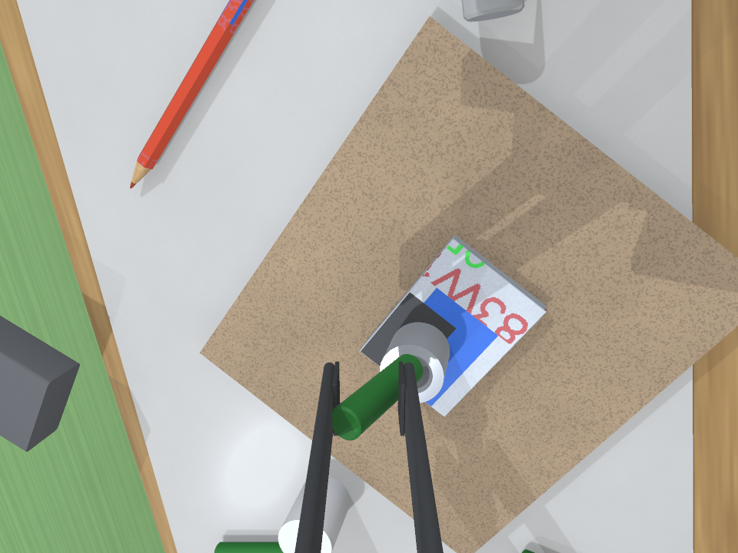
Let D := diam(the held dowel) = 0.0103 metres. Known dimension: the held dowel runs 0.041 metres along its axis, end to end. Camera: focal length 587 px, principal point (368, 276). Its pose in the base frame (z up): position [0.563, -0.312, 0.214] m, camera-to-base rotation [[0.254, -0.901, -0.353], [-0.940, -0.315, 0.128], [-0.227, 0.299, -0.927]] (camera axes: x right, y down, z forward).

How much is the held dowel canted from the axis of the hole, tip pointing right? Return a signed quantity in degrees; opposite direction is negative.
17
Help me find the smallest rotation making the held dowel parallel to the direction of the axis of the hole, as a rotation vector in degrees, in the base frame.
[17, 4, 0]
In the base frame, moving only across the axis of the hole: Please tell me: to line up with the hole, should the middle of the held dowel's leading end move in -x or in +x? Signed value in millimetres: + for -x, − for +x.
4
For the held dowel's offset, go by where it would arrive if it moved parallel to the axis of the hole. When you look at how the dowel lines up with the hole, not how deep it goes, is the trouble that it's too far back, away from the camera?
No
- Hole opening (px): (411, 374)
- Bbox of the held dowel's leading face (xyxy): [398, 355, 422, 380]
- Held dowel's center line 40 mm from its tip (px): (346, 422)
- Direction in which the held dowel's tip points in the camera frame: [0.50, -0.25, 0.83]
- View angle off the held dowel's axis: 36°
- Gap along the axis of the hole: 3 mm
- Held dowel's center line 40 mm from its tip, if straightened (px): (386, 432)
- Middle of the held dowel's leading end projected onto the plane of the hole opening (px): (411, 363)
